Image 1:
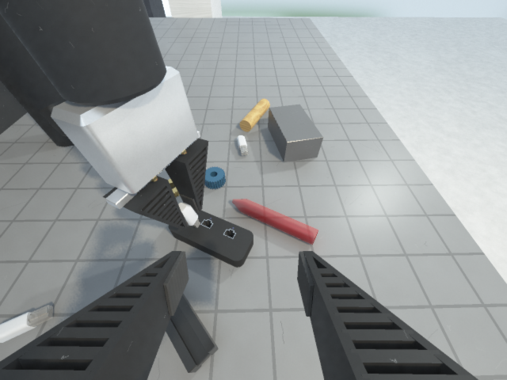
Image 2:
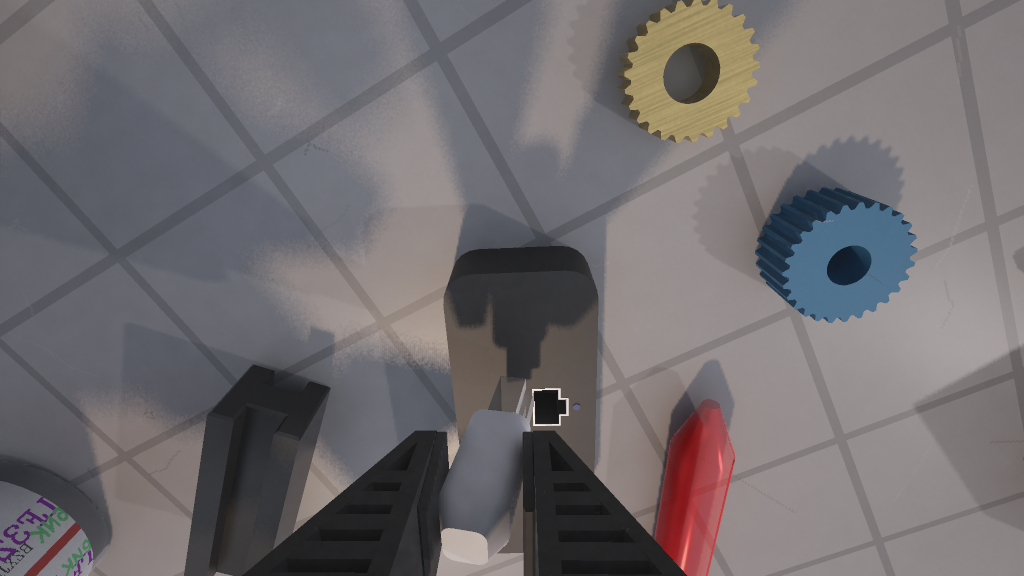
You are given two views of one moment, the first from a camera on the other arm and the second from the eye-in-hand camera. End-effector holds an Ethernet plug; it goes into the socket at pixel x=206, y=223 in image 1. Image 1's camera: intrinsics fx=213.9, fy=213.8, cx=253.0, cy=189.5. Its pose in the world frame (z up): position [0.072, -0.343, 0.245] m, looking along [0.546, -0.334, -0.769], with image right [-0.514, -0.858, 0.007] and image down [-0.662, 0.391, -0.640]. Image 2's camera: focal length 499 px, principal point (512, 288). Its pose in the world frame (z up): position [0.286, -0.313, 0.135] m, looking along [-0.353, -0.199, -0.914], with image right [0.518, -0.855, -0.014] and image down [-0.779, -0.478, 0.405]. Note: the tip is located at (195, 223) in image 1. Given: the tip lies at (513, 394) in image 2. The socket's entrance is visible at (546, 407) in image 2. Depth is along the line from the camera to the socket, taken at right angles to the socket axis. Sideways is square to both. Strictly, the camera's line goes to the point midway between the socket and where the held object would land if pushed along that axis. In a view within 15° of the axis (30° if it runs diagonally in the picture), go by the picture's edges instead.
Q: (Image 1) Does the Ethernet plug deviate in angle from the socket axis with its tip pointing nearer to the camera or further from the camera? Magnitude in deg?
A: further, 7.4 degrees
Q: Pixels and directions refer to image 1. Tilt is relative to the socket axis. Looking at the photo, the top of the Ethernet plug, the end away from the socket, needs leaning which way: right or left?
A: right
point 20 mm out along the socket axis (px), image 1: (204, 214)
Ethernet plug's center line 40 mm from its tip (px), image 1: (183, 209)
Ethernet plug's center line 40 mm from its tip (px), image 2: (473, 520)
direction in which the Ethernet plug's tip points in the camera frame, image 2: [0.20, -0.41, 0.89]
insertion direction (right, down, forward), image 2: [0.01, -0.40, 0.91]
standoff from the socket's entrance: 6.8 mm
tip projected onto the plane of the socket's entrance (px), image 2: (514, 380)
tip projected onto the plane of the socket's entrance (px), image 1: (196, 226)
